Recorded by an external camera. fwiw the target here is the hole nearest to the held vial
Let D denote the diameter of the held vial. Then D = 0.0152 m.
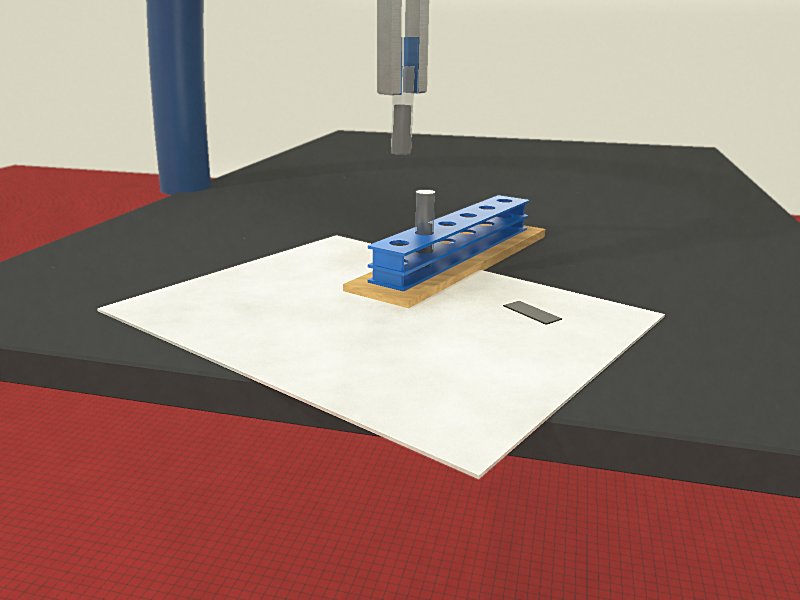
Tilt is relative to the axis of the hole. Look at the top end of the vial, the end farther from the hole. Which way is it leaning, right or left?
Right
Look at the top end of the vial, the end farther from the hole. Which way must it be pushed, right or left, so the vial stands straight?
Left
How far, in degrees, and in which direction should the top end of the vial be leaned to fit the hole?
2° to the left
